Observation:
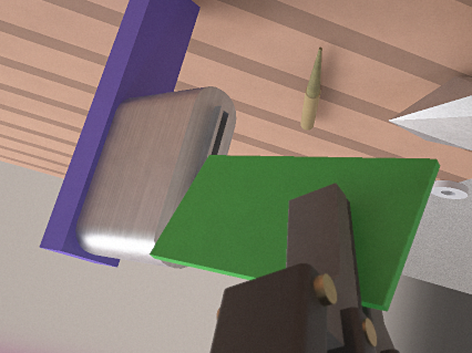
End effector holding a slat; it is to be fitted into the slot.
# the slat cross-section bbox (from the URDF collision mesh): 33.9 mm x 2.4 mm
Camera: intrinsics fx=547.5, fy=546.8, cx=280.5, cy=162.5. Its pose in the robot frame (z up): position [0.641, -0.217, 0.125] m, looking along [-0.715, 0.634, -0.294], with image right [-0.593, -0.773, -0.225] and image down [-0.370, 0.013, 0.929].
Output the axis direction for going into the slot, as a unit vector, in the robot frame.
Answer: [0.00, 1.00, 0.00]
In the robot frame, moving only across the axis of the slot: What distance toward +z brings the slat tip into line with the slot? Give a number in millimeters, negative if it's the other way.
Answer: -20
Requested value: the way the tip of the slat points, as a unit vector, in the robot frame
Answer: [-0.02, 1.00, -0.04]
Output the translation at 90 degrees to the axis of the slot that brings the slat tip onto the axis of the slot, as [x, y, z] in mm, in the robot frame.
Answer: [-15.7, 0.0, -20.4]
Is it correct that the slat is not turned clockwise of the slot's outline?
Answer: No
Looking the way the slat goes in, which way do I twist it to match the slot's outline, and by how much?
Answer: Counterclockwise, 16°
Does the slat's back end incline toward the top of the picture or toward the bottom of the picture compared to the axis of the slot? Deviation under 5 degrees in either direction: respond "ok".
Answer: ok
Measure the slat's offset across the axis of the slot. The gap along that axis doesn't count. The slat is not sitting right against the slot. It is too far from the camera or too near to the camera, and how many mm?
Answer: Too near to the camera, by 22 mm.
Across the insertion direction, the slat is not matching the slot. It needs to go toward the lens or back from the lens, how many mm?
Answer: Back from the lens, 22 mm.
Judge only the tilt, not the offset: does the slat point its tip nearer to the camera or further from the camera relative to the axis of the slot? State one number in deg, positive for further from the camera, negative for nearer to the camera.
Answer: 2
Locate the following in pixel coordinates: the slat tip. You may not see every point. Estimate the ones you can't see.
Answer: (182, 204)
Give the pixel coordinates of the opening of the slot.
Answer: (212, 159)
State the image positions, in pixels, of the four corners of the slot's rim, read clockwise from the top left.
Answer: (223, 110), (228, 113), (201, 210), (195, 207)
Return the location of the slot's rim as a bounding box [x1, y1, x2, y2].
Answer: [195, 110, 228, 210]
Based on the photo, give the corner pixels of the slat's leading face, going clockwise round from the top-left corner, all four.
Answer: (208, 154), (213, 159), (154, 258), (148, 254)
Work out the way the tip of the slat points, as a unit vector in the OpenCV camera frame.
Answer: [-0.75, -0.02, 0.66]
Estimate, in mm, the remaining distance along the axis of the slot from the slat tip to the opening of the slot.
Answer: 11 mm
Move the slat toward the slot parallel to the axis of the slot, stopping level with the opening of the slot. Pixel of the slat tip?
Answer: (158, 203)
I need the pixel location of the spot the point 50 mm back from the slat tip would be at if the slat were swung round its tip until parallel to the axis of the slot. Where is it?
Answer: (329, 212)
